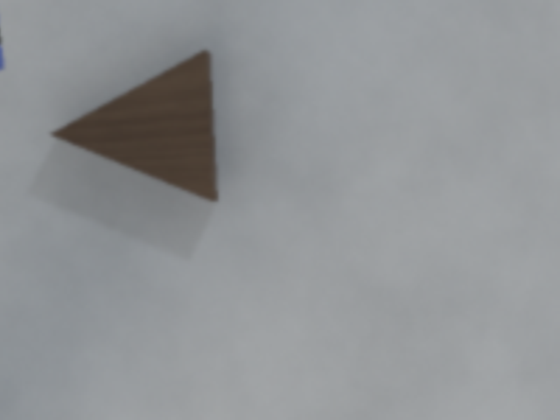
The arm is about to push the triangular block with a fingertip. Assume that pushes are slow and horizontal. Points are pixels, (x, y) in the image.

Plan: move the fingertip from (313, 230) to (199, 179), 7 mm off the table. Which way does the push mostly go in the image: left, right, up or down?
left

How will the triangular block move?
It slides, and turns clockwise by about 25° (seen from above).
